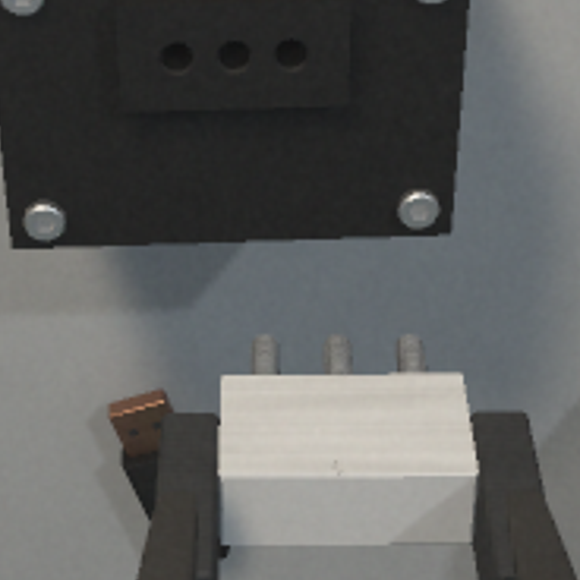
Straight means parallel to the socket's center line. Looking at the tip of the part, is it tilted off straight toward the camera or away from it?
Away
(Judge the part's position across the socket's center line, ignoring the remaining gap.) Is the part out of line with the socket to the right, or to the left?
right
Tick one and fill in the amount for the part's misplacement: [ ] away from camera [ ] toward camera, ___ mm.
Away from camera, 2 mm
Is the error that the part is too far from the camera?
Yes
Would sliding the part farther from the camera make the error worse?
Yes
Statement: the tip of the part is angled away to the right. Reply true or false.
true
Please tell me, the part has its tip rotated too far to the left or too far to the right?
Too far to the right.
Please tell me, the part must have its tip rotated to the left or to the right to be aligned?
To the left.
